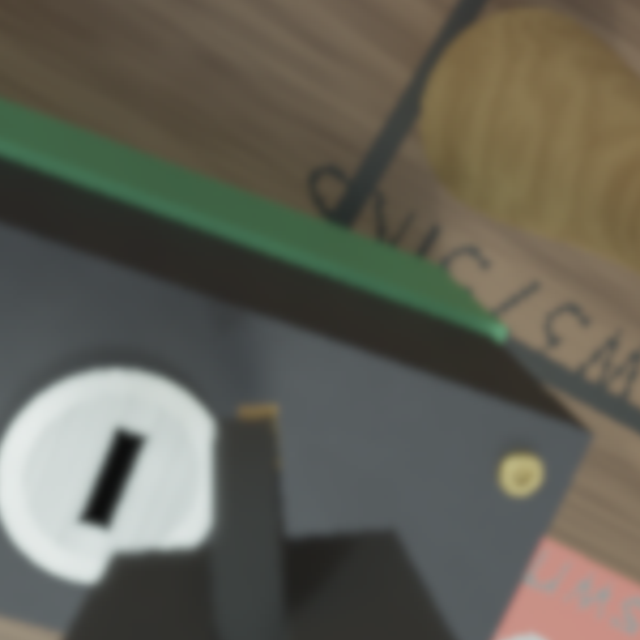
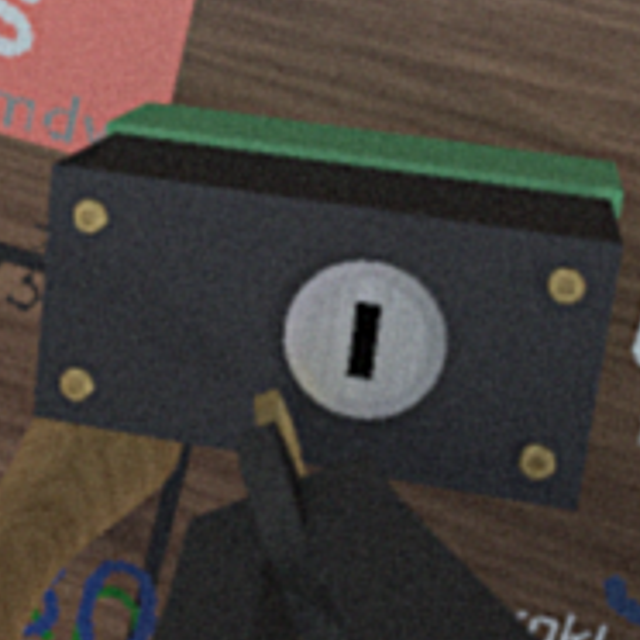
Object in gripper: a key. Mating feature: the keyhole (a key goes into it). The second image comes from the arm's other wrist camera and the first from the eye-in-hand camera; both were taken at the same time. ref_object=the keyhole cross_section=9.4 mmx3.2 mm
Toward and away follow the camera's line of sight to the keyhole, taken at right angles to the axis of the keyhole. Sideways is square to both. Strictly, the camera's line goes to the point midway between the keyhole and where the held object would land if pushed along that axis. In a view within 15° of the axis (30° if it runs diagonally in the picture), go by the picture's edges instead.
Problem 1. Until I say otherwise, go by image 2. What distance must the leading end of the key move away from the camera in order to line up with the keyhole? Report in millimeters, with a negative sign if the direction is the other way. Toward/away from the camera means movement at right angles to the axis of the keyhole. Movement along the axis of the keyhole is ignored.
-12.0
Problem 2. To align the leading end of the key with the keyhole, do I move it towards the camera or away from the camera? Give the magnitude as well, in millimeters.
towards, 12.0 mm
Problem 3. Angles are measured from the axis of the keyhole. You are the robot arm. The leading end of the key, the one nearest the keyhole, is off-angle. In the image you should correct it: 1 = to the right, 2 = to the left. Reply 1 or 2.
1
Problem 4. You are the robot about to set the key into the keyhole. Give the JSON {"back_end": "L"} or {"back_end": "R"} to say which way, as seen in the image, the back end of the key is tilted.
{"back_end": "R"}
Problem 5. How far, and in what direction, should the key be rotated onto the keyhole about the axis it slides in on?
28 degrees clockwise
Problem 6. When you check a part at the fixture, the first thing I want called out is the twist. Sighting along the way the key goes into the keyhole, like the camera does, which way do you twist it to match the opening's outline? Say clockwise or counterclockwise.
clockwise
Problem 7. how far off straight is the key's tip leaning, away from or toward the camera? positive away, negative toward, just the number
+5°
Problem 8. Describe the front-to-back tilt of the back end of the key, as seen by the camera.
Leaning toward the camera
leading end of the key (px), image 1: [260, 422]
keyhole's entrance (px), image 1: [112, 479]
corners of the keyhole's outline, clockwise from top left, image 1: [115, 423], [150, 434], [110, 533], [74, 523]
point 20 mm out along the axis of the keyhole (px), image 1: [148, 584]
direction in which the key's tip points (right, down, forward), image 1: [-0.04, -0.33, 0.94]
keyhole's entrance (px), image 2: [364, 340]
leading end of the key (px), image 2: [277, 419]
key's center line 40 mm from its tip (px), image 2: [301, 560]
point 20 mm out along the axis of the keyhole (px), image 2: [343, 392]
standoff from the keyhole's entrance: 4.2 mm
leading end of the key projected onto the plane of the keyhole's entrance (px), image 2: [283, 408]
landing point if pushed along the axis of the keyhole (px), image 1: [250, 404]
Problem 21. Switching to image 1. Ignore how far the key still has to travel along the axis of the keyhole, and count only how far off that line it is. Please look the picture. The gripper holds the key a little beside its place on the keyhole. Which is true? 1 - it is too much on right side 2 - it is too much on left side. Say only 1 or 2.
1
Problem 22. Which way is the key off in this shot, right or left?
It's off to the right.
